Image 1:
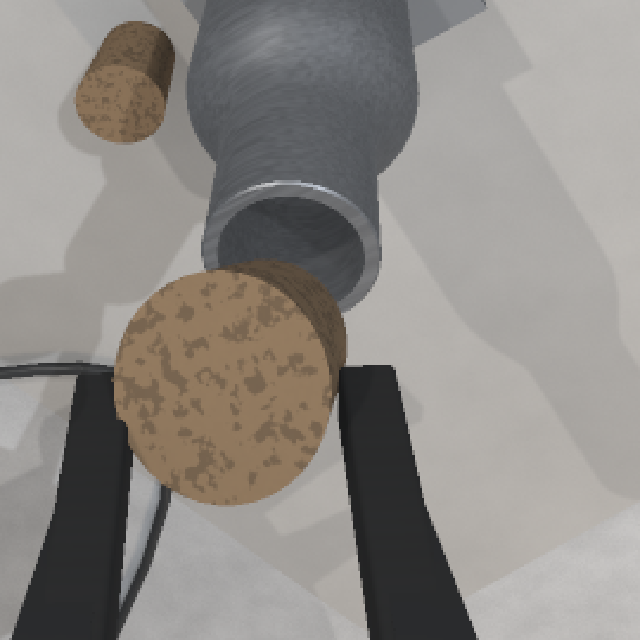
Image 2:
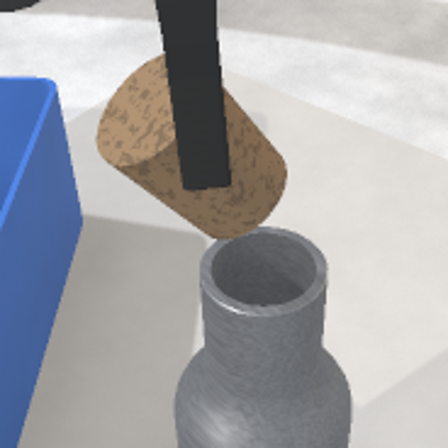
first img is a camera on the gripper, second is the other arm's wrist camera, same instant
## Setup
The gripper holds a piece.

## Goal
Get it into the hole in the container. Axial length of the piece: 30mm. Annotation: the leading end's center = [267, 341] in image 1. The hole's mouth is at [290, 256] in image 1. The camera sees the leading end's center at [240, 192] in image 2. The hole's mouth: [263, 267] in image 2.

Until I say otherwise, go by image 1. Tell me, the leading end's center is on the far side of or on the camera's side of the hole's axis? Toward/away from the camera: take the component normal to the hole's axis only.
camera's side

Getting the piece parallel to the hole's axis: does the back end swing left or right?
right

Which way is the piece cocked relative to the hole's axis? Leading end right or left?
right

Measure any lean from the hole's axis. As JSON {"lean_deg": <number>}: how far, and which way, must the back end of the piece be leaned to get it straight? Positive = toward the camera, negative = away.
{"lean_deg": -33.9}

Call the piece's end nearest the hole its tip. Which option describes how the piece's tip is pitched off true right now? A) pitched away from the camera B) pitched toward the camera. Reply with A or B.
A

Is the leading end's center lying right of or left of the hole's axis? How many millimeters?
2.5 mm left

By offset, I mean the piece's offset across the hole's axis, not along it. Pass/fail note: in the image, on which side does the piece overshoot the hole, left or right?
Left

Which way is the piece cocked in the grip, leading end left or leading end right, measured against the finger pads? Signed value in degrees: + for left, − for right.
-12.6
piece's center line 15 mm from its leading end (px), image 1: [246, 361]
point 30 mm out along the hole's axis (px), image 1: [281, 399]
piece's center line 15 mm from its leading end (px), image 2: [197, 151]
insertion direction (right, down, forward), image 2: [0.00, 0.71, 0.71]
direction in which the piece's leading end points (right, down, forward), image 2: [0.54, 0.45, 0.71]
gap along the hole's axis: 24.5 mm
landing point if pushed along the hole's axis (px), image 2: [242, 276]
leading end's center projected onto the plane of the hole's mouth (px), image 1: [277, 231]

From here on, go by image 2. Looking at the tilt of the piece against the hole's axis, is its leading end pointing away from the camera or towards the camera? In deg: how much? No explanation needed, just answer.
12.5 degrees away

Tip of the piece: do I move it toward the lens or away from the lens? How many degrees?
Toward the lens, 12.5°
